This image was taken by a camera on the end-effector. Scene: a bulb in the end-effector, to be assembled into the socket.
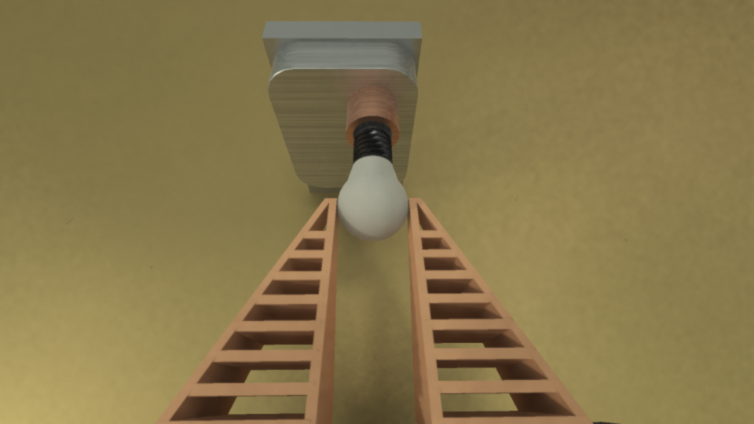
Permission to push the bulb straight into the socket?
Yes. It's lined up and straight, so slide it straight in.
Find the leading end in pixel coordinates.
[372, 138]
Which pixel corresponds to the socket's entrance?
[372, 135]
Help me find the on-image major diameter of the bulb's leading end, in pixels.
36 px
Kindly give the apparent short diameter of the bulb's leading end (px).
25 px
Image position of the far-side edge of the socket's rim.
[372, 148]
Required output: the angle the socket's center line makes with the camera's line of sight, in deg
47°
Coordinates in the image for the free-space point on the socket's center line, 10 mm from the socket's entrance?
[372, 157]
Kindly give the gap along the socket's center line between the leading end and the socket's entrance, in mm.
1.2 mm
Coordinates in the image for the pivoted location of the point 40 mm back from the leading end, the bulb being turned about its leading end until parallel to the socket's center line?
[373, 237]
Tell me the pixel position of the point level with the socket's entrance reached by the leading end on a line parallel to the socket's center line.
[372, 135]
